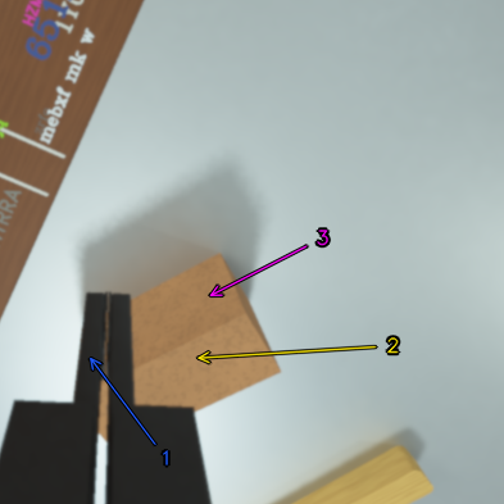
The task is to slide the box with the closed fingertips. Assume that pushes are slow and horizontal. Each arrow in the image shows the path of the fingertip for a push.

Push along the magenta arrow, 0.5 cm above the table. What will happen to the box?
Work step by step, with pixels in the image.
The push goes from [306, 246] to [210, 295].
In the image, it goes mostly left.
The center of mass is at [169, 346]. Projected to the push's height, it's at [165, 318].
The push's line passes through the center of mass.
Pushing left, through the center of mass, slides it with almost no turn.
Answer: It slides along with almost no turn.
